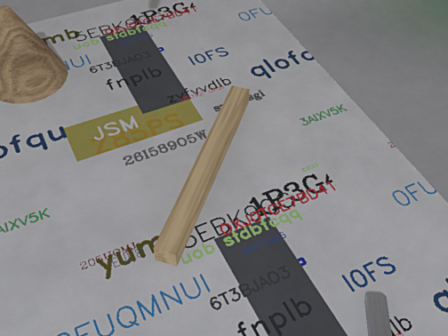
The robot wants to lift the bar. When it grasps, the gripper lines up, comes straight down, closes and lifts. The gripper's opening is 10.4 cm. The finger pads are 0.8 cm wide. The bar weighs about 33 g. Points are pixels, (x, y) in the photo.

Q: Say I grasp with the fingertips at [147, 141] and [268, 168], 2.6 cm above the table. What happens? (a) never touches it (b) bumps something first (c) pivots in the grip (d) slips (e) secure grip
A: a
